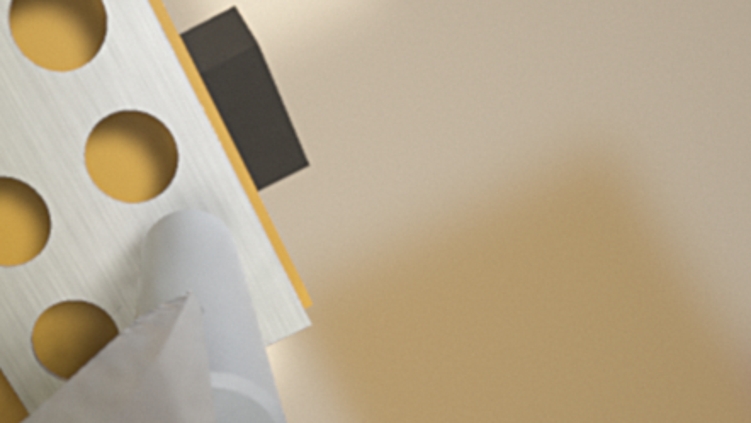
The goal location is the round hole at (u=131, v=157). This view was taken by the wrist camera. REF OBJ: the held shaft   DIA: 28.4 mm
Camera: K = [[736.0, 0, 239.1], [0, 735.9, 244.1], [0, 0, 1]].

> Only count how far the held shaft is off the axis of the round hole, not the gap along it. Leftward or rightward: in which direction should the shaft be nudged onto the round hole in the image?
Leftward
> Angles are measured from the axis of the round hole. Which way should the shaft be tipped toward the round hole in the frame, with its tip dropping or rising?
dropping
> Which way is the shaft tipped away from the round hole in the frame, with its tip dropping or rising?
rising
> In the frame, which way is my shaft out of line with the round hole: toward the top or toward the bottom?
bottom
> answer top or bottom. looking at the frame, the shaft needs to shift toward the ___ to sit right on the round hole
top
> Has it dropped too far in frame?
Yes
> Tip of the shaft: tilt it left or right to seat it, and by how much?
Right by 3°
